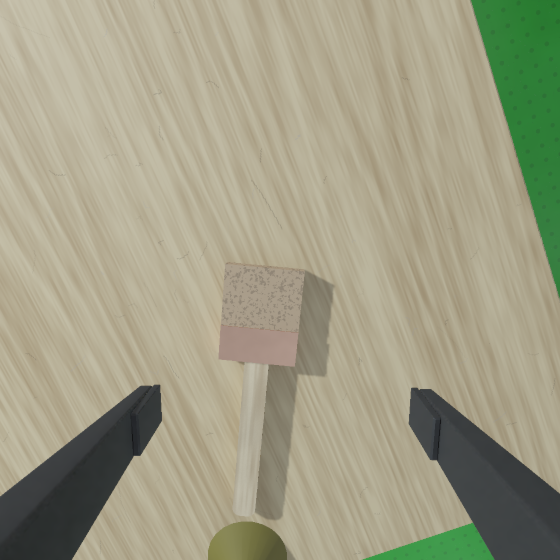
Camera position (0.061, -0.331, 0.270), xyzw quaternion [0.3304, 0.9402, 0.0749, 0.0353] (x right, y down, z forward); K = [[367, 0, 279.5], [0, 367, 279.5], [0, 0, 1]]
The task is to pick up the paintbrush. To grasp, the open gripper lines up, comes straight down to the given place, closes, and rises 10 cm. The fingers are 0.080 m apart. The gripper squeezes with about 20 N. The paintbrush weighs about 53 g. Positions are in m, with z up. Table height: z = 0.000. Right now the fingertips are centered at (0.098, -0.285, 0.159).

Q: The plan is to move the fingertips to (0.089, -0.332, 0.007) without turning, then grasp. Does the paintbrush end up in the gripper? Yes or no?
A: No

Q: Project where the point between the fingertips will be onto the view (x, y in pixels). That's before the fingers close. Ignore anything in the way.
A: (254, 243)

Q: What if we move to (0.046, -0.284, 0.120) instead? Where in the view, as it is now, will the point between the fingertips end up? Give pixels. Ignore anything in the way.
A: (386, 285)

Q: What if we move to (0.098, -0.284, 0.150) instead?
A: (286, 393)
